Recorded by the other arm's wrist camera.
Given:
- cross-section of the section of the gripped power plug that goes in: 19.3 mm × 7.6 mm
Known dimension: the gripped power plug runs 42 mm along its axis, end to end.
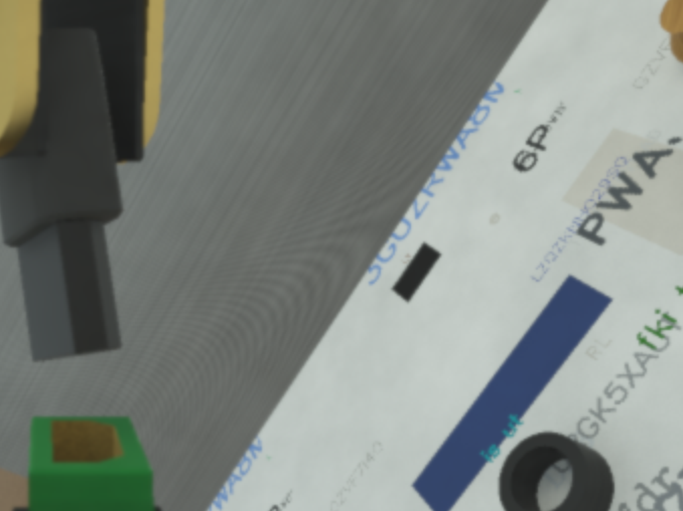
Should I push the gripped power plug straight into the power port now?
Not yet. Swing the gripped power plug's tail end 8° right and 10° closer to the camera, pivoting on its tip. Turn it 18° clockwise, as seen from its tail end. Move the gripped power plug 0.8 mm right and 15.2 mm closer to the camera. Then push it straight in.
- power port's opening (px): (85, 439)
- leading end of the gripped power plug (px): (78, 355)
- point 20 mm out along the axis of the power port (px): (84, 273)
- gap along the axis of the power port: 7.7 mm
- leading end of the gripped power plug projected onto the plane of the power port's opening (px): (78, 411)
